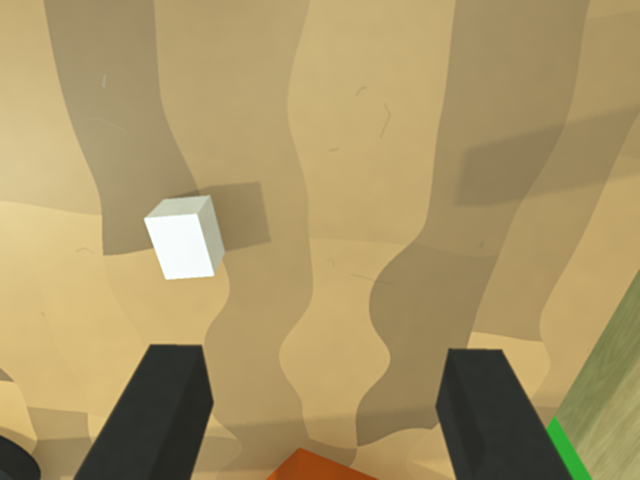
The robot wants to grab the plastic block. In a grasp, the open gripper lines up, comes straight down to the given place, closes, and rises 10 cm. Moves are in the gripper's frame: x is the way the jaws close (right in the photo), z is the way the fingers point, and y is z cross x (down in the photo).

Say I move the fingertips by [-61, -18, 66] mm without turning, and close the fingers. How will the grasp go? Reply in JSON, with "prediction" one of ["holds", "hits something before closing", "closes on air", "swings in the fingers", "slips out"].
{"prediction": "holds"}

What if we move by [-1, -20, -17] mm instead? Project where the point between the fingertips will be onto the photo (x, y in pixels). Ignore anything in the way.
[322, 373]

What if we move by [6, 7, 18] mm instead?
[341, 345]
